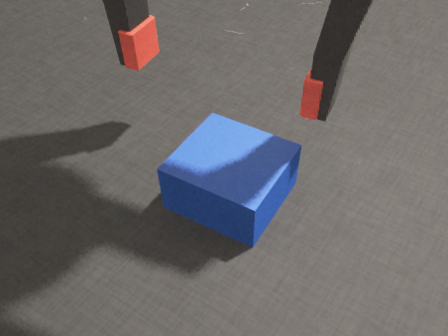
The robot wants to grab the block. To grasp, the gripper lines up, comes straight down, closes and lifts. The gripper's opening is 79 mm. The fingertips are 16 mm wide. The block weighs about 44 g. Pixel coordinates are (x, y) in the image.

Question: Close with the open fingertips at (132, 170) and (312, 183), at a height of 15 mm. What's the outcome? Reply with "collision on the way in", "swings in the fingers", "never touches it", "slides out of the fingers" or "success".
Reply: success
